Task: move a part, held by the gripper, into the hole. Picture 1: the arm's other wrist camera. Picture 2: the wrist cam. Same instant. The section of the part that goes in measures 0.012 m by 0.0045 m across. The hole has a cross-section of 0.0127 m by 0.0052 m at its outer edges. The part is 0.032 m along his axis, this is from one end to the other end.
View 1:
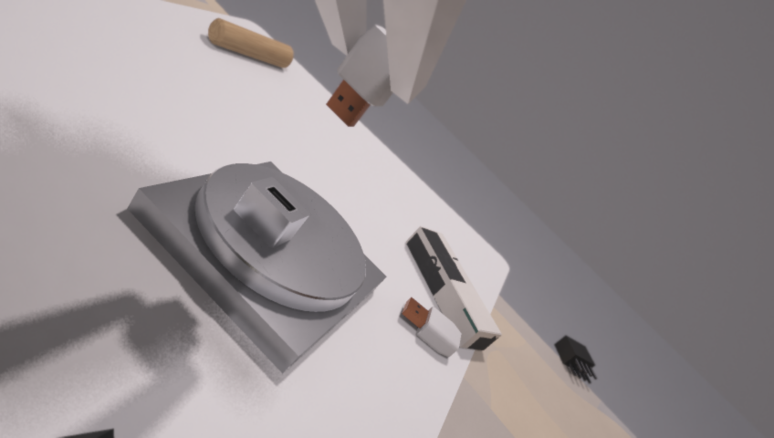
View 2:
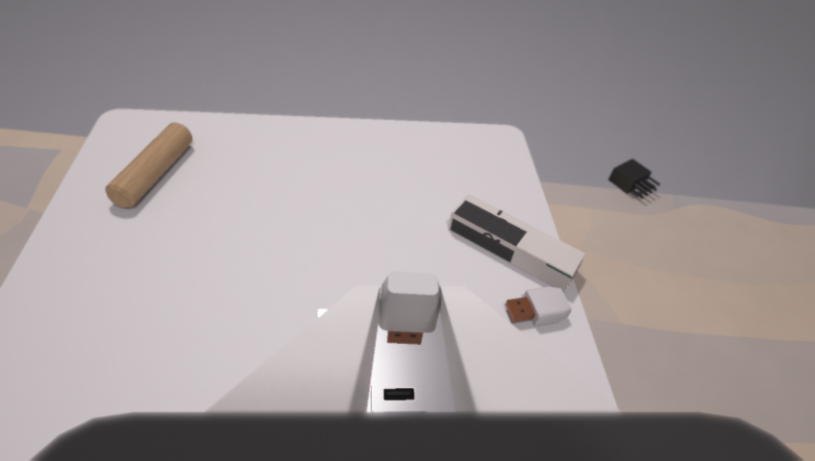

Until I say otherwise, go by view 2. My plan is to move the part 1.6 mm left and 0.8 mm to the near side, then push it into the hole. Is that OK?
No. That move goes the wrong way. Roll the part 3.1° counterclockwise, as seen from its back end. Move the part 1.6 mm right and 0.8 mm to the near side. Then slide it straight in.

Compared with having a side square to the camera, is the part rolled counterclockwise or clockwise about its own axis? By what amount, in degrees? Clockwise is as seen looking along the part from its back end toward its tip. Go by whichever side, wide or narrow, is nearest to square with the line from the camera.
counterclockwise, 7.8°

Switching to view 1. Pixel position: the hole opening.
(281, 199)

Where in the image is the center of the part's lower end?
(339, 115)

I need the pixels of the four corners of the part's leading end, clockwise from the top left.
(325, 104), (331, 104), (354, 127), (348, 127)

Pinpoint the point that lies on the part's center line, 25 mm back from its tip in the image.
(381, 58)

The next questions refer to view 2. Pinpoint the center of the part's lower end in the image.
(404, 338)

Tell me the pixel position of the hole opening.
(399, 394)

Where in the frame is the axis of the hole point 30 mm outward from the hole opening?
(405, 356)

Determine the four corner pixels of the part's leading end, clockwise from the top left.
(387, 332), (420, 333), (421, 345), (386, 343)

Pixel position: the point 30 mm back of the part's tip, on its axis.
(412, 287)

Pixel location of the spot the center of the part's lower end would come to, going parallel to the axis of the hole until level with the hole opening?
(395, 391)

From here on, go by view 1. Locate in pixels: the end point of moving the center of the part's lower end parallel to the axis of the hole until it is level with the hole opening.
(280, 196)
